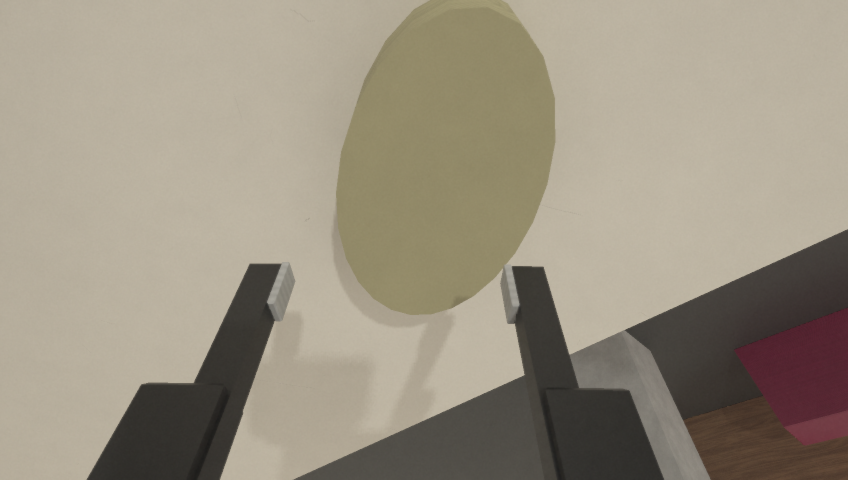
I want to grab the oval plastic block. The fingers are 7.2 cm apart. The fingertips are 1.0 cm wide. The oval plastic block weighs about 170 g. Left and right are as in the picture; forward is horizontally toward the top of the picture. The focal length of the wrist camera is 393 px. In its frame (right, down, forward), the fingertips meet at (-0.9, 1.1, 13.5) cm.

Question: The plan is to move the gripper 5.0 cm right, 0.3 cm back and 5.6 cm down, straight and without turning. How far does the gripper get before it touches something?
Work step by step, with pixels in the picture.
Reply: Path of the gripper's tip: (397, 272) to (515, 186)
Height above the table: 5.0 cm to -0.6 cm
After 3.6 cm, a finger hits the oval plastic block at (369, 216).
Answer: About 3.6 cm

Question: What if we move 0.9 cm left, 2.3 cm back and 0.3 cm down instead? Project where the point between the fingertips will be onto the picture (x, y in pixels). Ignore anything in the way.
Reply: (376, 308)

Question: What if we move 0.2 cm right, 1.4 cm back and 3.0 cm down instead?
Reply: (406, 242)
